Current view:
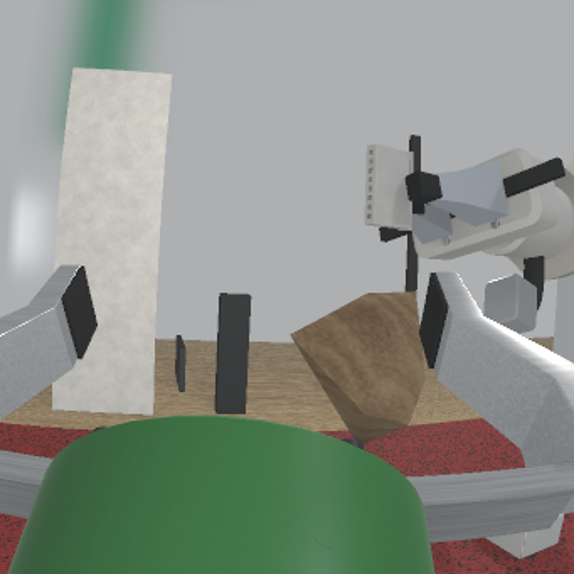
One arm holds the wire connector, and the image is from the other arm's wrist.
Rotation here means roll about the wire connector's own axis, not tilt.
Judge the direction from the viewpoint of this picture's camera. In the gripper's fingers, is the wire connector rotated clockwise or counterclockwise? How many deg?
clockwise, 14 deg
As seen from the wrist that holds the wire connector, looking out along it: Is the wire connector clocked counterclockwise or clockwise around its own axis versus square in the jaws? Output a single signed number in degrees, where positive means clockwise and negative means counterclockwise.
-14
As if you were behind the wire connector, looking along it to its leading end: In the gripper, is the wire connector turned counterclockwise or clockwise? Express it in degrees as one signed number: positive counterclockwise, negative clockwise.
+14
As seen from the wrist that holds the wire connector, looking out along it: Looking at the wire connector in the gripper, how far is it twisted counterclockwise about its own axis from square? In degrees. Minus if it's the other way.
+14
